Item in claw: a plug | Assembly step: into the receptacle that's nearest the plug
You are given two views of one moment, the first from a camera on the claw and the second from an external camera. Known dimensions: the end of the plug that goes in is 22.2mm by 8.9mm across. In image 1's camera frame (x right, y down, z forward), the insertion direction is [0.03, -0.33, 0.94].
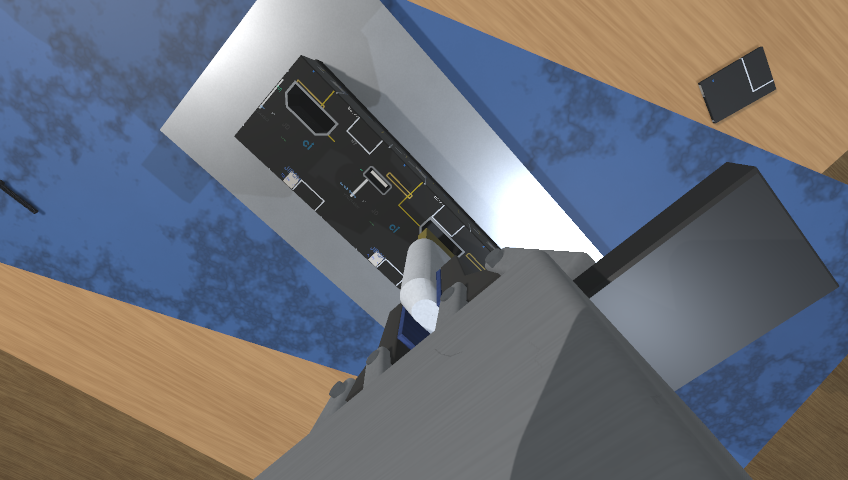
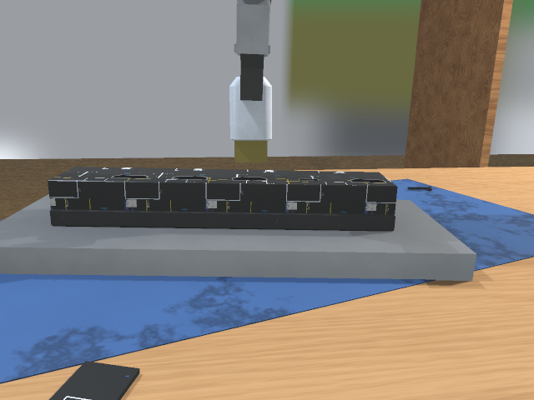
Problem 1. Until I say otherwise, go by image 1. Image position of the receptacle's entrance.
[439, 242]

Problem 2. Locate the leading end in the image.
[436, 250]

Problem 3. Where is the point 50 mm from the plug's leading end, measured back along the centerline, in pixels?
[436, 310]

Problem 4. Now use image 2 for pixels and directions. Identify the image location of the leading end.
[251, 162]

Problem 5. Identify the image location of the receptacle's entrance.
[249, 178]

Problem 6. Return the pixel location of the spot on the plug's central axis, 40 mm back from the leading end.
[250, 102]

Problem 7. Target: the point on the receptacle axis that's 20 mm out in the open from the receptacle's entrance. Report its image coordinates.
[250, 150]

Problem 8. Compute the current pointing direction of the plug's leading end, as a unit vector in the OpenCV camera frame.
[0.00, 0.97, 0.24]

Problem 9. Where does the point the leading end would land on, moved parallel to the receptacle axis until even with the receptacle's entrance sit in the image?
[250, 178]

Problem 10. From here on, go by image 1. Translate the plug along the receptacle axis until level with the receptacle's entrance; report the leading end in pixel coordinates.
[436, 242]

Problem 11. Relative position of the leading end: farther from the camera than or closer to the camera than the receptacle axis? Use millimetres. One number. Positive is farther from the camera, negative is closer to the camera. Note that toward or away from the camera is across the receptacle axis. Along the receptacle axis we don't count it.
0

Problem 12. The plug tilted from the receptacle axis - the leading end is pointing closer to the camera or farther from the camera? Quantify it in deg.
Closer, 2°

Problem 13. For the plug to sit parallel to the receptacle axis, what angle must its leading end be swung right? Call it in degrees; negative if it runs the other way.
0

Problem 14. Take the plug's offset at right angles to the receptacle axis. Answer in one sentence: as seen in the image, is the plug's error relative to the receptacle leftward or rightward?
Its error is leftward.

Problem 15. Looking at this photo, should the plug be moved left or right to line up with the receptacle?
It should be moved right.
